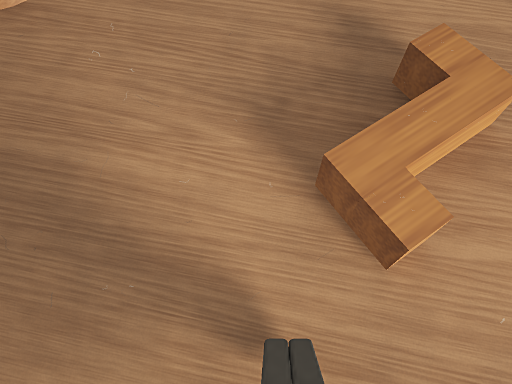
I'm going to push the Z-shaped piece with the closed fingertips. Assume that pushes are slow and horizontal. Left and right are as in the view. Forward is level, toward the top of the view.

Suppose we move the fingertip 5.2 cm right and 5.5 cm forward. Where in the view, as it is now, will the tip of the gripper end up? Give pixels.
(409, 213)

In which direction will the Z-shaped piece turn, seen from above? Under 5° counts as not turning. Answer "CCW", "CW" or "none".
CCW

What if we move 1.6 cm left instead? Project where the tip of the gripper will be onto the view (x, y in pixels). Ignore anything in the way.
(241, 357)
